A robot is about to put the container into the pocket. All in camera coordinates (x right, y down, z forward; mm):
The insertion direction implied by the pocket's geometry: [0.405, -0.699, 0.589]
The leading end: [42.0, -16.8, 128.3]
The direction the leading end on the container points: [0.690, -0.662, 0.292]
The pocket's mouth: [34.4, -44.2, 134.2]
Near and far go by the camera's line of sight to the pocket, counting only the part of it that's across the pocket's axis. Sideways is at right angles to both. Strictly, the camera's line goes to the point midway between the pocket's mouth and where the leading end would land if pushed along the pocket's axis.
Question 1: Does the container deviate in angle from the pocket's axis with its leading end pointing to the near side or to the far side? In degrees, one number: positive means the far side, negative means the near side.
-15

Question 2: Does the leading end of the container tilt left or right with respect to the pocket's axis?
right

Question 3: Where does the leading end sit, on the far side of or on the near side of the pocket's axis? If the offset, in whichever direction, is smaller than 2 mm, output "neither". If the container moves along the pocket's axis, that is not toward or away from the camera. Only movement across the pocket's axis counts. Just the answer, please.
far side

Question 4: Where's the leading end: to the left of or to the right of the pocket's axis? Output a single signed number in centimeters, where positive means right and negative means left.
+1.84
